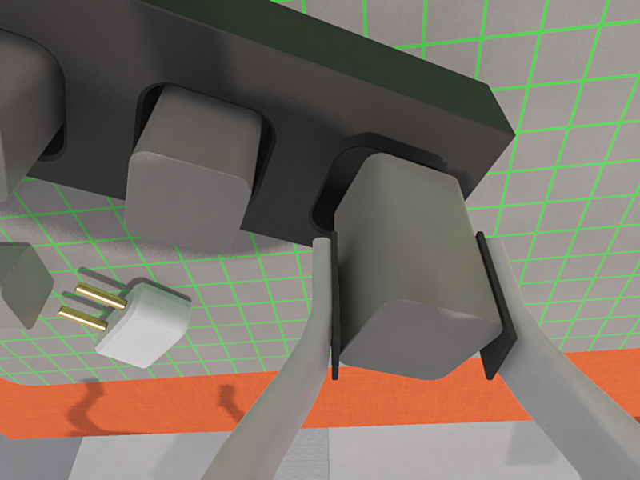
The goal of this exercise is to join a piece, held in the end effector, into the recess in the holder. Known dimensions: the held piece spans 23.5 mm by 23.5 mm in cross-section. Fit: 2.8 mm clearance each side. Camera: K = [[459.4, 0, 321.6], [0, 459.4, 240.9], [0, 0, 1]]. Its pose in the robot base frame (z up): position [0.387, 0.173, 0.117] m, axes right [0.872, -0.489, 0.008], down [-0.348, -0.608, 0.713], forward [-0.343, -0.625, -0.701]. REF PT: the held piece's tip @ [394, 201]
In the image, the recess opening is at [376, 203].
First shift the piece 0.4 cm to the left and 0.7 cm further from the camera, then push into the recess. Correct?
Yes. It's already straight, so go ahead.

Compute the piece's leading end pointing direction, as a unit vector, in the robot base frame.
[0.03, 0.03, -1.00]

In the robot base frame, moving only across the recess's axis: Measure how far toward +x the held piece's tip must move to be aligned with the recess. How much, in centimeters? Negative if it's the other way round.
-0.6

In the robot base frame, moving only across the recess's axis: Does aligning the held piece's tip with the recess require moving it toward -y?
yes

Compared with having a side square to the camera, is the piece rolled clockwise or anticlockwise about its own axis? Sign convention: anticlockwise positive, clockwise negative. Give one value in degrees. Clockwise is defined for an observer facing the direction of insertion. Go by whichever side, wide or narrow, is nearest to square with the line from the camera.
-34.6

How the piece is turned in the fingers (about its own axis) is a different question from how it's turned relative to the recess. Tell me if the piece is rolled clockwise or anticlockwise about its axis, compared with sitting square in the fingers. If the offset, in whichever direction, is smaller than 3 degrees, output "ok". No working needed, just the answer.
clockwise

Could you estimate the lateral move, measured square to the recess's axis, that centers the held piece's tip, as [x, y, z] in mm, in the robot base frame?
[-6.3, -5.3, 0.0]
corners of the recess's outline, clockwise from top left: [346, 142], [454, 176], [400, 252], [305, 227]
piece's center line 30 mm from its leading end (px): [410, 307]
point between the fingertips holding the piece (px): [402, 255]
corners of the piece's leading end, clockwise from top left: [371, 148], [465, 179], [412, 244], [329, 221]
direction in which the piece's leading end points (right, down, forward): [0.00, -0.74, 0.67]
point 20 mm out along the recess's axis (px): [384, 260]
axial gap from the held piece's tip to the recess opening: 0.8 cm
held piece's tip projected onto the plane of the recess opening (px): [390, 179]
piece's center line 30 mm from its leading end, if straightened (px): [412, 303]
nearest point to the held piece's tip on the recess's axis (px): [379, 225]
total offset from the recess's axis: 0.8 cm
